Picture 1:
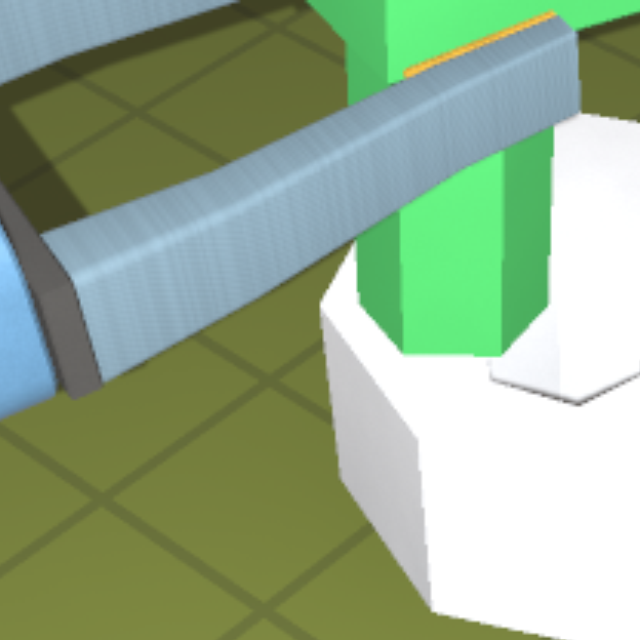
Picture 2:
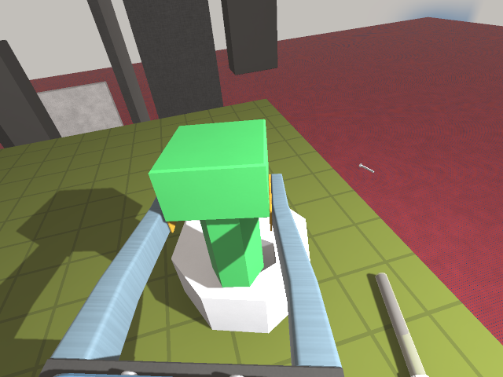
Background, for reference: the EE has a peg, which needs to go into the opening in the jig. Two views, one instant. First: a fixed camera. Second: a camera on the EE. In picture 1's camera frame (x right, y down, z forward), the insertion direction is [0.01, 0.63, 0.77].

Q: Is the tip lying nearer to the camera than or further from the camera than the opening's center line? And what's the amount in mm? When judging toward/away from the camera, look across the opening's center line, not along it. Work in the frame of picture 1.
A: nearer, 0.4 mm

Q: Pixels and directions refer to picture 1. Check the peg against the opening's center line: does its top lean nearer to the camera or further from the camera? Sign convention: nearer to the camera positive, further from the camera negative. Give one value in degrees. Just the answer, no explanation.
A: -3

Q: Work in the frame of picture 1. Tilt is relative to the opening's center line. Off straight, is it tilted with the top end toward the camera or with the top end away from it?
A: Top away

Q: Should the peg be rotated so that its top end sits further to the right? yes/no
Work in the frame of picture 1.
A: no

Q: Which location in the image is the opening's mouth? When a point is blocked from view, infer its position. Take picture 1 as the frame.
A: (568, 343)

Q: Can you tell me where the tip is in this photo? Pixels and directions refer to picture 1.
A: (453, 304)

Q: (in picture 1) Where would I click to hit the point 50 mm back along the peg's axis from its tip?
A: (451, 93)

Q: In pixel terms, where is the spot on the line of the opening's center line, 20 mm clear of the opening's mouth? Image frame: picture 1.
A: (567, 268)

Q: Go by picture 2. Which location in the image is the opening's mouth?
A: (254, 254)

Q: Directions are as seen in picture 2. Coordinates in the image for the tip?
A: (237, 267)

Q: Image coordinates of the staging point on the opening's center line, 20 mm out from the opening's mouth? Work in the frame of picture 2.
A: (252, 238)

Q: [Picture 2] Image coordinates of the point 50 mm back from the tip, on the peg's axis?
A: (228, 218)

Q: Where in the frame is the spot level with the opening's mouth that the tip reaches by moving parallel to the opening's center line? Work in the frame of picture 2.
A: (239, 276)

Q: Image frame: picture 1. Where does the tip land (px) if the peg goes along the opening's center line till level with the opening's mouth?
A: (456, 348)
